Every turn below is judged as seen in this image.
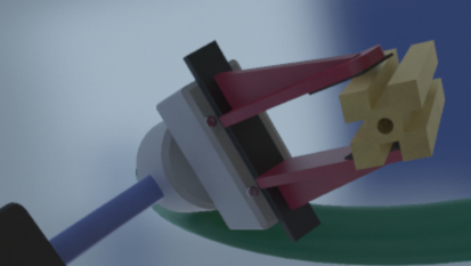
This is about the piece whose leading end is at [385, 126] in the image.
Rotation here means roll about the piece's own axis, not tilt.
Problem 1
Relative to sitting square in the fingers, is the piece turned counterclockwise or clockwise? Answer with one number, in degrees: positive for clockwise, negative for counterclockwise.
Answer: 16
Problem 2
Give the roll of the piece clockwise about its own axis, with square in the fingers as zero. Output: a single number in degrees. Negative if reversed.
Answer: 16
